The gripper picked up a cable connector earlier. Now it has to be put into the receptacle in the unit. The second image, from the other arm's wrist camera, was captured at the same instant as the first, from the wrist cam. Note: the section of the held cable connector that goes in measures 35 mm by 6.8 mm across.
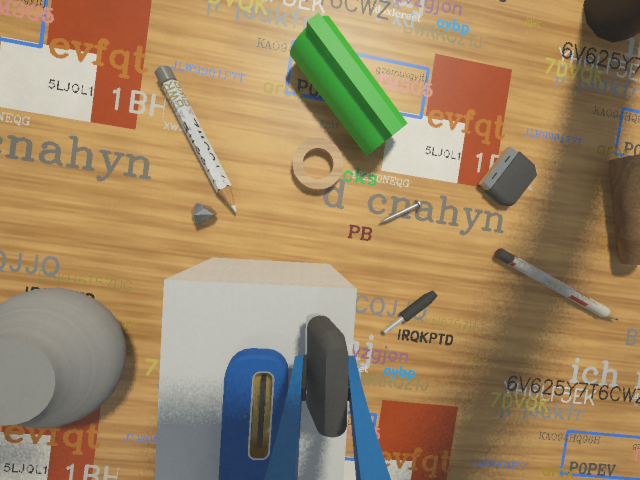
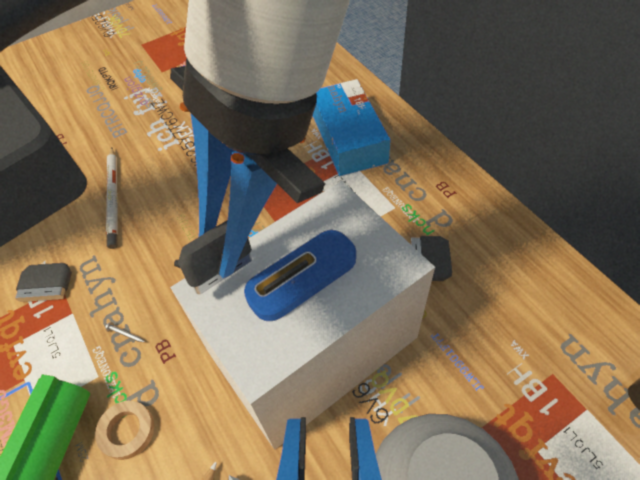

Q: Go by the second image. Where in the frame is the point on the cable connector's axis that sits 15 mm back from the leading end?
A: (216, 255)

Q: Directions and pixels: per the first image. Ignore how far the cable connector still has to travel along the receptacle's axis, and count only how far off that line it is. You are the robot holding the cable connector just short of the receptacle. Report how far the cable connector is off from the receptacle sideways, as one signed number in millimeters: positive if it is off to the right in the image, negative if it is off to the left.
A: +21.5 mm

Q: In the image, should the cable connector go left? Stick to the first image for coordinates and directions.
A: Yes

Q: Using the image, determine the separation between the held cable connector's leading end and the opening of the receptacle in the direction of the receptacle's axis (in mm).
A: 1.9

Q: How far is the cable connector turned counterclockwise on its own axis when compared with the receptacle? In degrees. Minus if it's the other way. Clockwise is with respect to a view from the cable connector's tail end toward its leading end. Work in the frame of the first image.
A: 4

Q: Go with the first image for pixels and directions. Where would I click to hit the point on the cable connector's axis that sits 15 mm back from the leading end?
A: (324, 373)

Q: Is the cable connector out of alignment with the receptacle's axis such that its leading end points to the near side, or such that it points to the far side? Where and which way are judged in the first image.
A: Near side

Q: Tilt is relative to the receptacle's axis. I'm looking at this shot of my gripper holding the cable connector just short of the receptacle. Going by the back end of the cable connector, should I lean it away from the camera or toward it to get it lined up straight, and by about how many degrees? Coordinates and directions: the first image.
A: Toward the camera, 4°

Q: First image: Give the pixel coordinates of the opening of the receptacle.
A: (261, 415)

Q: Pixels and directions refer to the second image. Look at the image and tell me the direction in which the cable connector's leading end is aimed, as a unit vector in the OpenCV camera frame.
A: [0.12, 0.71, 0.70]

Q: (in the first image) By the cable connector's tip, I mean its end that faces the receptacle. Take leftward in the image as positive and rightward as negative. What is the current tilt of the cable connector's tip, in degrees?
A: 11°

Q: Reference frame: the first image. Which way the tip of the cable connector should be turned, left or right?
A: It should be turned to the right.

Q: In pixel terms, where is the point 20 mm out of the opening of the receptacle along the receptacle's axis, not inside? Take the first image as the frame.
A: (256, 448)

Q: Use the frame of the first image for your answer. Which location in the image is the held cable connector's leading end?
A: (313, 354)

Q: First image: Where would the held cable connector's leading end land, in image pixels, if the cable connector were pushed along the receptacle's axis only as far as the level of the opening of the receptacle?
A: (313, 353)

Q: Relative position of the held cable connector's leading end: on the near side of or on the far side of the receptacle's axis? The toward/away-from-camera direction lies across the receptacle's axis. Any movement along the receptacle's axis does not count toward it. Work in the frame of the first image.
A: Near side

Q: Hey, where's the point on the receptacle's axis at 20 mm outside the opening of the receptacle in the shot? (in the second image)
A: (281, 253)

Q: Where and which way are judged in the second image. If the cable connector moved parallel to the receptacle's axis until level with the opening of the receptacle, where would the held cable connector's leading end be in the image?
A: (224, 276)

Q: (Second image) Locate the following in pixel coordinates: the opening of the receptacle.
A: (285, 273)

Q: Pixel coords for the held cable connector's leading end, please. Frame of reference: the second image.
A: (223, 274)
